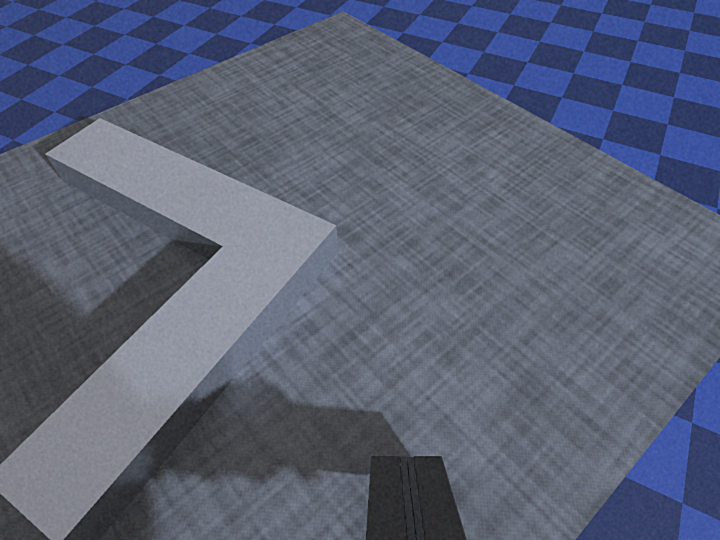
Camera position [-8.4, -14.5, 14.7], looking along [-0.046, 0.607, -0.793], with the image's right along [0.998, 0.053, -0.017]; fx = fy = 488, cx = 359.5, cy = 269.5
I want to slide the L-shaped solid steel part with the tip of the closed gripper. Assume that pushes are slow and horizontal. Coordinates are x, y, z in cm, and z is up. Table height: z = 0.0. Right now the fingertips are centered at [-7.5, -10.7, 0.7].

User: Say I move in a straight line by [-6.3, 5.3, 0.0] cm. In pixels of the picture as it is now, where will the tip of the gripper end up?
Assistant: [223, 304]

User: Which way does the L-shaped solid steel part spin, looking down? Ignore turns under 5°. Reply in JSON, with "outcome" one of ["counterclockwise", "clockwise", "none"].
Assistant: {"outcome": "none"}
